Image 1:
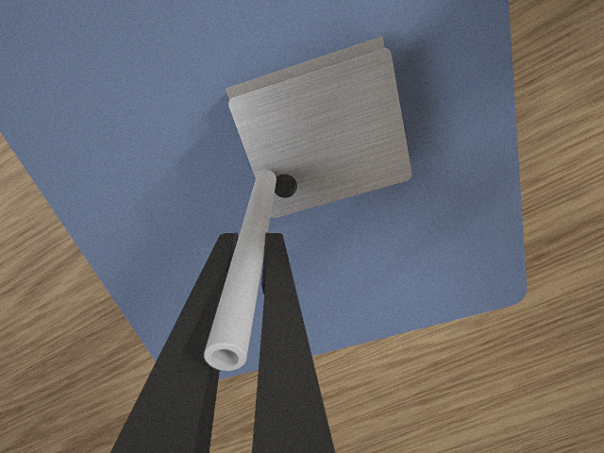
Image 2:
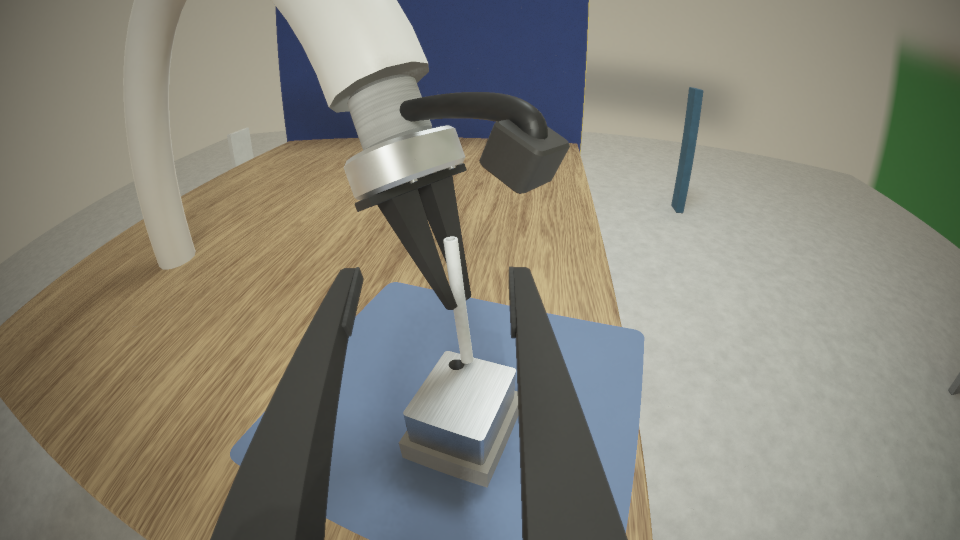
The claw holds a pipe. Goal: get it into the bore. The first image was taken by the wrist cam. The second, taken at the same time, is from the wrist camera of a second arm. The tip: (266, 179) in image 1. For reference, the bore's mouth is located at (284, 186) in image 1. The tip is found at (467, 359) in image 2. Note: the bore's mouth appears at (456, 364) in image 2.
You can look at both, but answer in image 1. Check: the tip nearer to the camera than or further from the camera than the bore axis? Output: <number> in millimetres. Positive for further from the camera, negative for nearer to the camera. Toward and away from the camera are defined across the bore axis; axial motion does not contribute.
-2
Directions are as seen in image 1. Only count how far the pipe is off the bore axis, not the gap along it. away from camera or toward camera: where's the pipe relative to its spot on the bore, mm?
toward camera, 2 mm
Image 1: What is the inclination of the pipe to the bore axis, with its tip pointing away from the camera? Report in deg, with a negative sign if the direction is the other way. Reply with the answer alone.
-7.2
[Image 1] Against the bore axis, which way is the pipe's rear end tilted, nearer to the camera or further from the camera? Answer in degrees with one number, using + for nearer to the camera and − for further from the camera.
-7.2
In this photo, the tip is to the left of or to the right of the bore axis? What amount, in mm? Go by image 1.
9 mm left
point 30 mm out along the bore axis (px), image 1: (282, 209)
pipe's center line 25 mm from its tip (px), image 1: (260, 203)
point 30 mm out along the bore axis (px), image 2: (454, 334)
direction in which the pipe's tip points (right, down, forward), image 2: [0.08, 0.91, 0.41]
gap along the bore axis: 1 mm
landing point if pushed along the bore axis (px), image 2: (467, 360)
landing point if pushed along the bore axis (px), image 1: (266, 178)
